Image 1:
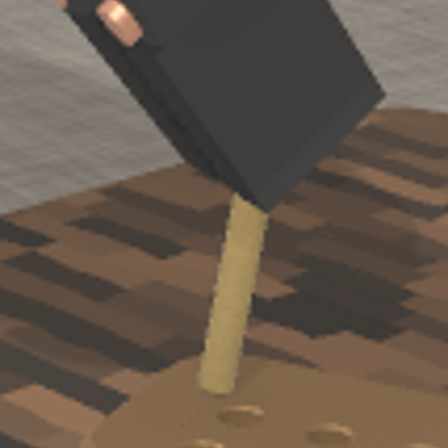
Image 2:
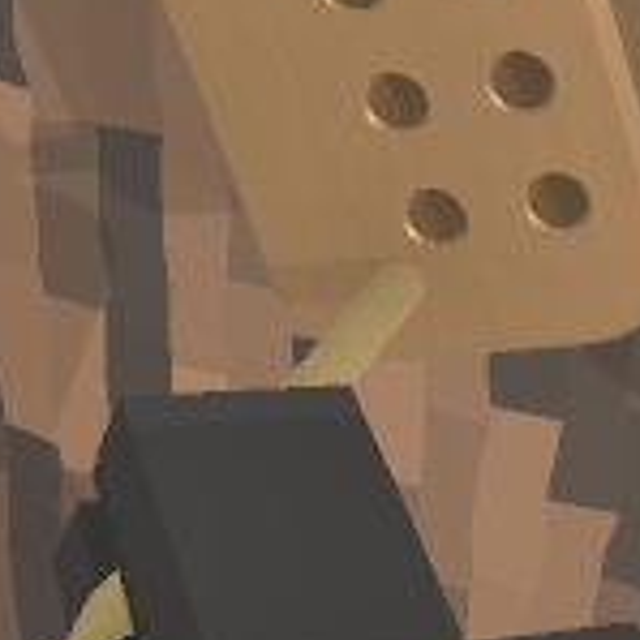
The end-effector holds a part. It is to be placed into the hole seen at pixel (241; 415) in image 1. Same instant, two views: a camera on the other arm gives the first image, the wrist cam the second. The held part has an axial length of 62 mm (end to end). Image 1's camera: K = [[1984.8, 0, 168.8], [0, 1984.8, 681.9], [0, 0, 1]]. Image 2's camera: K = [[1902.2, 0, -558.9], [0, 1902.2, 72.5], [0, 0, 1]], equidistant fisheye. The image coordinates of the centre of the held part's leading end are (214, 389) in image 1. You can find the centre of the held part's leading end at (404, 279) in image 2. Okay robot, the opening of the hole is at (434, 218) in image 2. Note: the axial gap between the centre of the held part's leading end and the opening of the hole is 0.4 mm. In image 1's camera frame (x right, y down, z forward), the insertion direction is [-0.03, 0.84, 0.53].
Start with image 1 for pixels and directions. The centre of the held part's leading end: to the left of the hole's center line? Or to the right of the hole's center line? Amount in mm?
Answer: Left, 3 mm

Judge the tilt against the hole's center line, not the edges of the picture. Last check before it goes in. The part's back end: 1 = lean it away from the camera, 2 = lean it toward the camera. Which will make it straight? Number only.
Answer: 2

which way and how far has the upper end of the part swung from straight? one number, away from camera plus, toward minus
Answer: +5°

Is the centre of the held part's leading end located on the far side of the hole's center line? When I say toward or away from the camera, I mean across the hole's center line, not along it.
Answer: Yes

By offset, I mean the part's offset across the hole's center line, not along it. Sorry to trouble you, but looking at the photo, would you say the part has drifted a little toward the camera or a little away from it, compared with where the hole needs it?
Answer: away

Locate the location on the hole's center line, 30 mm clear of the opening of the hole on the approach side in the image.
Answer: (254, 162)

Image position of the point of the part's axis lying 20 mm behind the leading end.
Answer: (246, 226)

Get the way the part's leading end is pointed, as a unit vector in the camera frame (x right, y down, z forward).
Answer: [-0.17, 0.87, 0.46]

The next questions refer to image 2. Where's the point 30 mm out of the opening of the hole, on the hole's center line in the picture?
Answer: (320, 455)

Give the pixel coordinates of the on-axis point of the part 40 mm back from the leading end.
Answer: (159, 564)

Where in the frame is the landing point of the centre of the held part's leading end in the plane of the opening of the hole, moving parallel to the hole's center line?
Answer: (405, 276)

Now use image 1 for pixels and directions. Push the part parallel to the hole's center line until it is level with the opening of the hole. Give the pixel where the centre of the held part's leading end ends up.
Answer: (214, 393)
